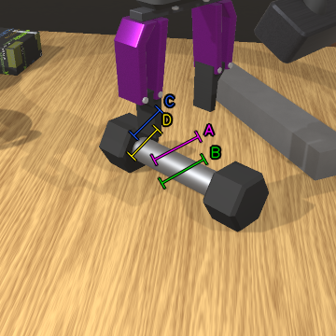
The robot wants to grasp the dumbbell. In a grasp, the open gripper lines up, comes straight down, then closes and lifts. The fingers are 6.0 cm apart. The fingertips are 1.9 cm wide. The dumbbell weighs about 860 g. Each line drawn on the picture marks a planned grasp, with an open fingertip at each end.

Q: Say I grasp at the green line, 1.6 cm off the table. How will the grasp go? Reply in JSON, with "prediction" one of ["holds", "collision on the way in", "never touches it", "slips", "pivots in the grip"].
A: {"prediction": "holds"}
